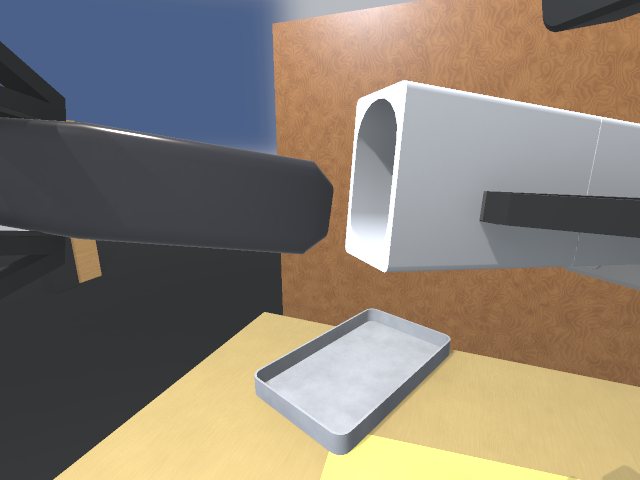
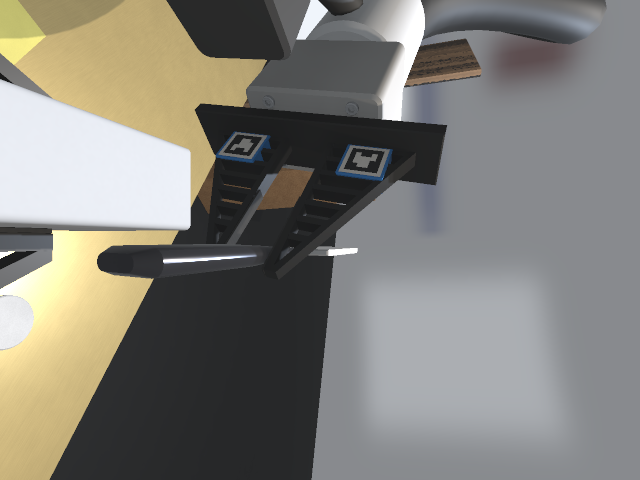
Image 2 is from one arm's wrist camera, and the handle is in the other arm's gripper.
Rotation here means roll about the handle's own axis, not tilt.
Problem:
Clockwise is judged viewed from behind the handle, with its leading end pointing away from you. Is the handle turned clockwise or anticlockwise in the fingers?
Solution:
clockwise
